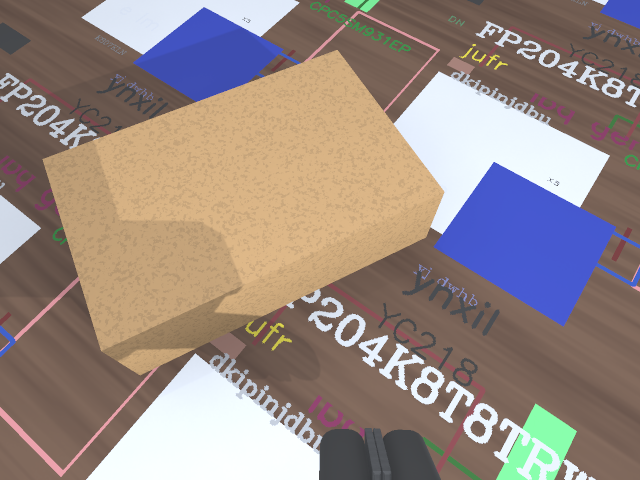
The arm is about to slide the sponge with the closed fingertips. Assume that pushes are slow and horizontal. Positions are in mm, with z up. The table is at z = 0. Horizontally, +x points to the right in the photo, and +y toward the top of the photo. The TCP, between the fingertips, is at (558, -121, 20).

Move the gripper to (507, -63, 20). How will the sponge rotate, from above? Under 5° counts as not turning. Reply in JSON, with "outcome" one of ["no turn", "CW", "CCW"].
{"outcome": "CW"}

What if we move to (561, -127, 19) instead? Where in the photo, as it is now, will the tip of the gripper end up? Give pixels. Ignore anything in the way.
(385, 473)

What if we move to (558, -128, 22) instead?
(374, 477)

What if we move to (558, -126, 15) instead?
(371, 466)

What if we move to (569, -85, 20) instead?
(403, 313)
